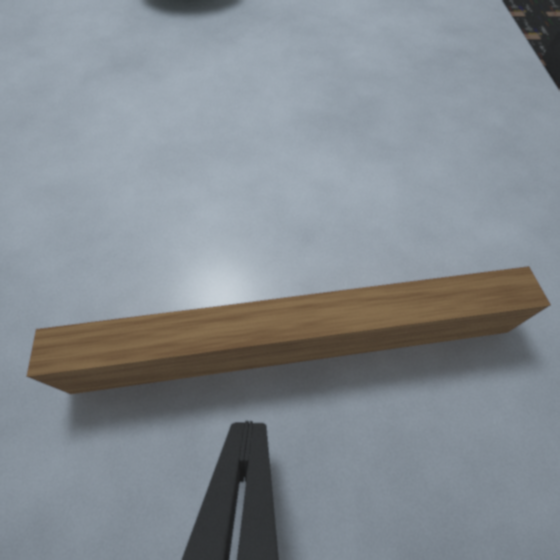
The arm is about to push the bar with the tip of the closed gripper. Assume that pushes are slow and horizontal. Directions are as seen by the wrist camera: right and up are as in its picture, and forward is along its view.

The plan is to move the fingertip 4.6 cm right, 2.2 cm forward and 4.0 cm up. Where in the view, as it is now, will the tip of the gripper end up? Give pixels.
(367, 308)

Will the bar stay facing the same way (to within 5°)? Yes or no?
No

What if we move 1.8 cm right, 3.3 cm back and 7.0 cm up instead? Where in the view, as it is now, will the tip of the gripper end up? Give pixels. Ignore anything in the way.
(312, 202)

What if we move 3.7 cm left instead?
(140, 430)

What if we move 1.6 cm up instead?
(249, 385)

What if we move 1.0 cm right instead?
(277, 430)

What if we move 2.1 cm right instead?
(310, 430)
